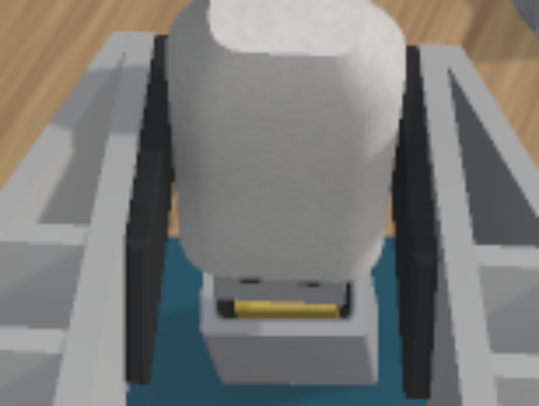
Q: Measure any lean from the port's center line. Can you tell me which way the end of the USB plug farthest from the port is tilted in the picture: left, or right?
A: Right
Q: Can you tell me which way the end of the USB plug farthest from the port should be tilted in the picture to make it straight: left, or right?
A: Left
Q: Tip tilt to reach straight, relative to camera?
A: 1.8° toward the camera.
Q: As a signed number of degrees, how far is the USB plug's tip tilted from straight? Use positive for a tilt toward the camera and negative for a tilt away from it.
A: -1.8°
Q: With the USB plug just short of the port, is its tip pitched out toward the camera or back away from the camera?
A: Back away from the camera
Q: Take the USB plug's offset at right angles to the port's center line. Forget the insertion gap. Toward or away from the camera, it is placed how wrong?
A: Too much toward the camera
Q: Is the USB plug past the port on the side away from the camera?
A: No
